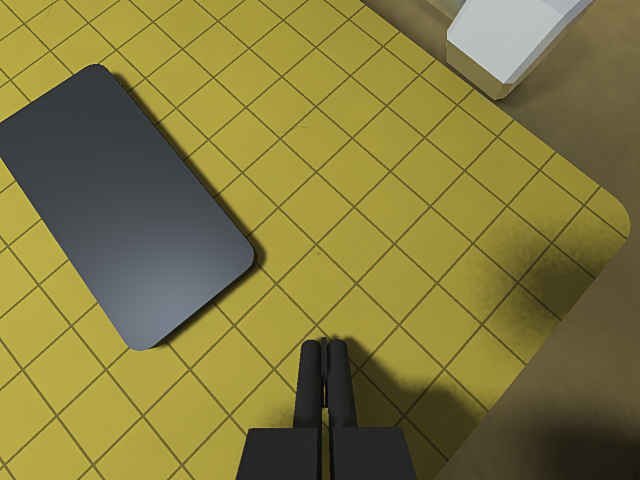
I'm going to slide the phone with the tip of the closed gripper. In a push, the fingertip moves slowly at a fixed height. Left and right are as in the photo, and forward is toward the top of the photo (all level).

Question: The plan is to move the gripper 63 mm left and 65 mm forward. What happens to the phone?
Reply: It slides, and turns counterclockwise by about 10° (seen from above).

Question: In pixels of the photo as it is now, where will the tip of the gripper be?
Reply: [192, 211]
